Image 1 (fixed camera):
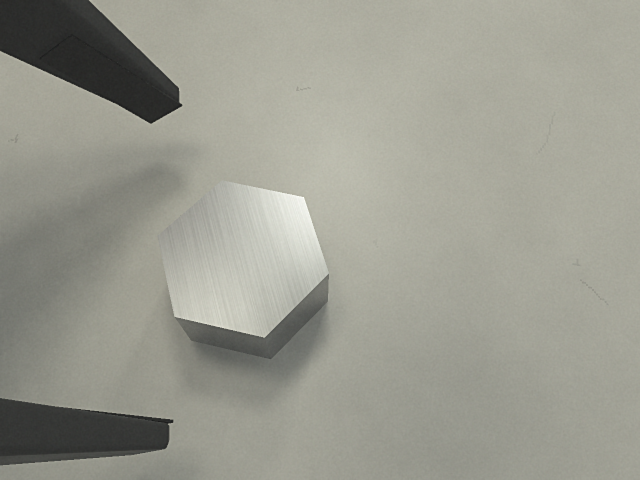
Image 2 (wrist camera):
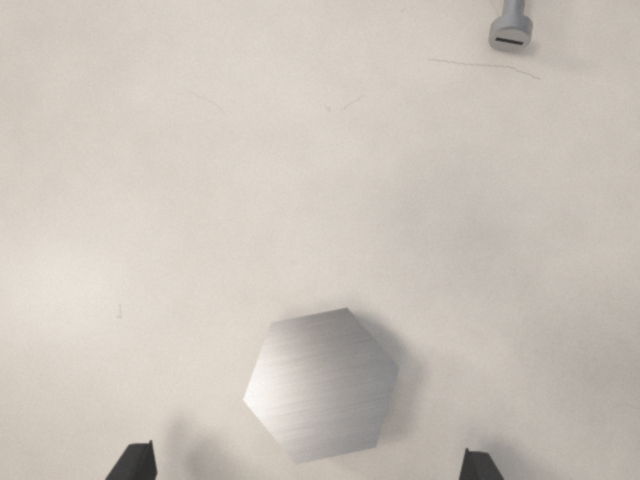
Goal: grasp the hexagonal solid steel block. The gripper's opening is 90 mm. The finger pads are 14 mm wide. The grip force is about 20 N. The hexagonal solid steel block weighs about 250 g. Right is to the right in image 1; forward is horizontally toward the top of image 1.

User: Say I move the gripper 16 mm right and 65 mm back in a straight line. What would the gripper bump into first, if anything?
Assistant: The hexagonal solid steel block
